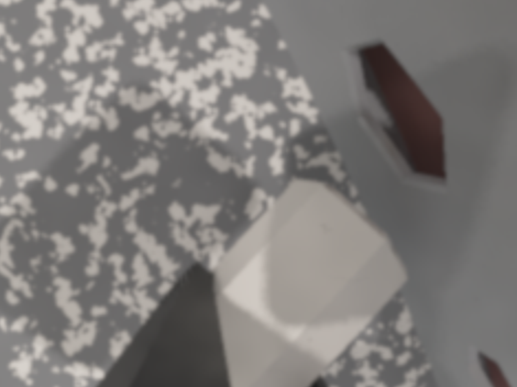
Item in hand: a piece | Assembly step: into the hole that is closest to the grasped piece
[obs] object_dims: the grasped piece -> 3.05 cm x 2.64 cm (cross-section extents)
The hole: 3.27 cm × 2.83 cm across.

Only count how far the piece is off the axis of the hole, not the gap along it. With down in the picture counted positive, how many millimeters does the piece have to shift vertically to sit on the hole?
-14.3 mm
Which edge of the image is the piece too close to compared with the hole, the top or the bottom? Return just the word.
bottom
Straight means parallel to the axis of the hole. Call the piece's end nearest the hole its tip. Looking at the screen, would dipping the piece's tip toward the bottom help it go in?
Yes
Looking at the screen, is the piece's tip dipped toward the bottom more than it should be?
No
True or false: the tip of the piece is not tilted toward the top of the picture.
False
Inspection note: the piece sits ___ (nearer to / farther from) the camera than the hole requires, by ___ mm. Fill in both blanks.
Farther from, 12.4 mm
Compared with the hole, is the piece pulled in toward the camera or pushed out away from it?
Pushed out
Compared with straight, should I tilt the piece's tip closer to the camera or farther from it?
Farther from the camera.
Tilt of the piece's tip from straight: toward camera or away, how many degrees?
Toward, 3°
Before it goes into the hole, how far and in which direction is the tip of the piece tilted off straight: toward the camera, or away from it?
3° toward the camera
